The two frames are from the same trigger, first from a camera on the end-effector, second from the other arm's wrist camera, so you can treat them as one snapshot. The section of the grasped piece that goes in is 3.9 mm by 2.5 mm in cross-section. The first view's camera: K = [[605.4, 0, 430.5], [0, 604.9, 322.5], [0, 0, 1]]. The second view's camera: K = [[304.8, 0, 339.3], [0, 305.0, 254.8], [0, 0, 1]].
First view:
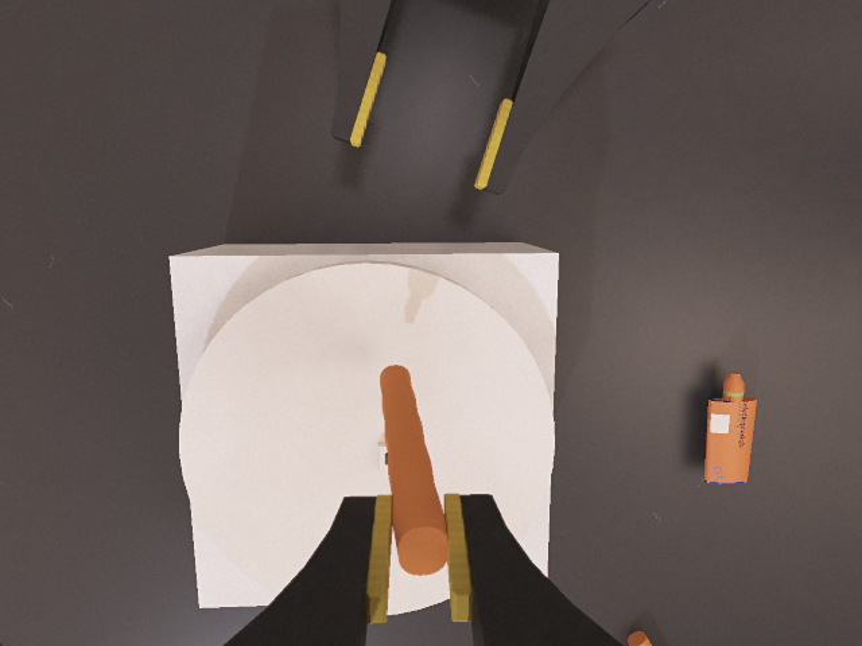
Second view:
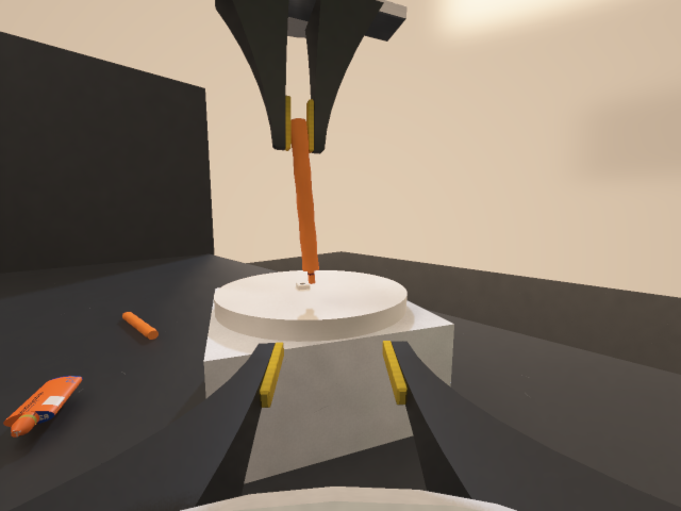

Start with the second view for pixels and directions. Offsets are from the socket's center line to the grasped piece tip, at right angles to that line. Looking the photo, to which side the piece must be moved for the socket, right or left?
Left
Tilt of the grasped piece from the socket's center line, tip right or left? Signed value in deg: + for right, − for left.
4
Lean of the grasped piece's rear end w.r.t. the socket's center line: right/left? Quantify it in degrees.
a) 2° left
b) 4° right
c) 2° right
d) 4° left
d
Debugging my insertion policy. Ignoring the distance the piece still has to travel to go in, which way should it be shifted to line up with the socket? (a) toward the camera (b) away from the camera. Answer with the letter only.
b
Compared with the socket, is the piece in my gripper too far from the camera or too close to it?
It's too close to the camera.
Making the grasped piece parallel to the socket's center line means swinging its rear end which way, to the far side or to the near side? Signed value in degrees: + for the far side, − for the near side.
-3
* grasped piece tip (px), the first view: x=393, y=372
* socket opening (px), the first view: x=389, y=458
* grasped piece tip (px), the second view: x=312, y=283
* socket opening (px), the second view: x=302, y=283
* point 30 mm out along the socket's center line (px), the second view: x=302, y=226
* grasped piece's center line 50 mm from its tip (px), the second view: x=302, y=169
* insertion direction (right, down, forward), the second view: [0.00, 0.99, 0.14]
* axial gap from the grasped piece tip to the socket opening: 5.9 mm
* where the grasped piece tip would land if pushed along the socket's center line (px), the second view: x=312, y=296
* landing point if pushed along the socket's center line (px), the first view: x=393, y=366
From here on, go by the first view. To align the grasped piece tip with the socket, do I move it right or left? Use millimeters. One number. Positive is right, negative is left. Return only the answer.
-0.2
